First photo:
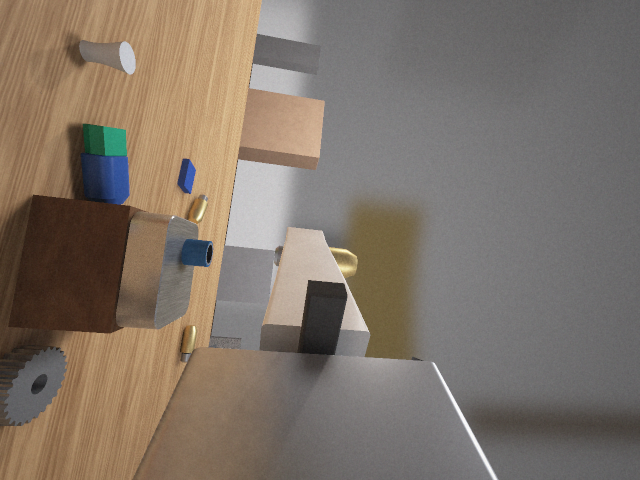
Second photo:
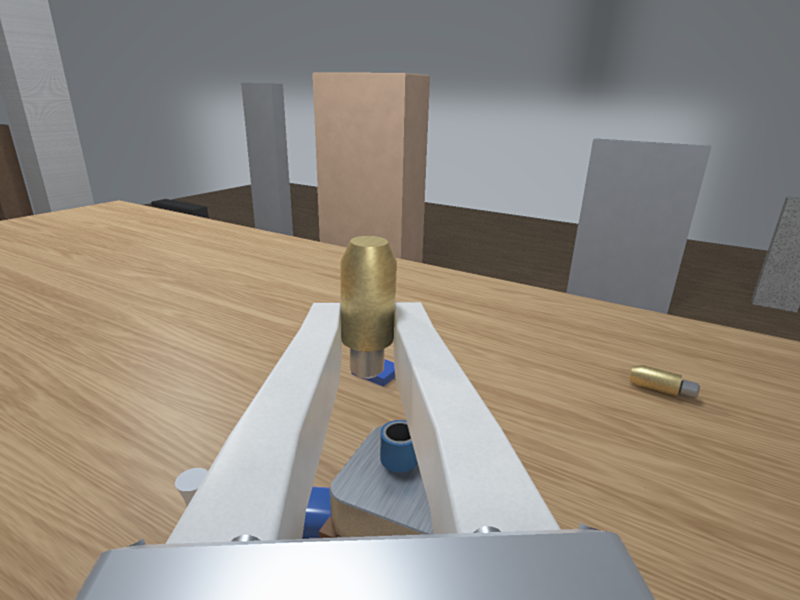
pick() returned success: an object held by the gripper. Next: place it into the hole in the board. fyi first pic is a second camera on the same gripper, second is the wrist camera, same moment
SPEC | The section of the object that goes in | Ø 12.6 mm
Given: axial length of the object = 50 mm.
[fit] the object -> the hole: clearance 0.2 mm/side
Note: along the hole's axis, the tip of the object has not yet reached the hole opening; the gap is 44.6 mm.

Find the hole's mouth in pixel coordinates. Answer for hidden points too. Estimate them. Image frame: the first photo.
(209, 254)
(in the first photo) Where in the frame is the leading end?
(274, 255)
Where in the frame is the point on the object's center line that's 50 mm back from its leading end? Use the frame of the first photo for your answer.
(354, 265)
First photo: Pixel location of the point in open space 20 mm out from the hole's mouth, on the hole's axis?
(239, 257)
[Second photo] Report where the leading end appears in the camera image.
(366, 371)
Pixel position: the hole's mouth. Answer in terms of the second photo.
(400, 432)
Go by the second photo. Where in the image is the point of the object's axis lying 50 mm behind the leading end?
(369, 241)
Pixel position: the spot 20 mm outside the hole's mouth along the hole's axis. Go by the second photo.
(401, 394)
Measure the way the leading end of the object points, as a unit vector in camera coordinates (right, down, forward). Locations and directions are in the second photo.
[-0.04, 0.91, 0.41]
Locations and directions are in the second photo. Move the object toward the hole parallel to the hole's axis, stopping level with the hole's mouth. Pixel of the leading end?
(367, 466)
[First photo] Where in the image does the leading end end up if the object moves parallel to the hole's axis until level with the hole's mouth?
(198, 247)
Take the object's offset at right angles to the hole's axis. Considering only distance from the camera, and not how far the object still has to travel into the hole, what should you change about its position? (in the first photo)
Move it farther from the camera
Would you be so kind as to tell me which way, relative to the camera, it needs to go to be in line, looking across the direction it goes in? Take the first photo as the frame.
Away from the camera
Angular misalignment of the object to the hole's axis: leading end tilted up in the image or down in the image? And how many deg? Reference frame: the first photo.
Up, 1.3°
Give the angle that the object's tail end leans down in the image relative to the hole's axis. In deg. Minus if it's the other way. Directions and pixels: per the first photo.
1.3
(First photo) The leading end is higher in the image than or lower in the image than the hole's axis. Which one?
Higher
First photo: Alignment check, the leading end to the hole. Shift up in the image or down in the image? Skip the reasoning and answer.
Down
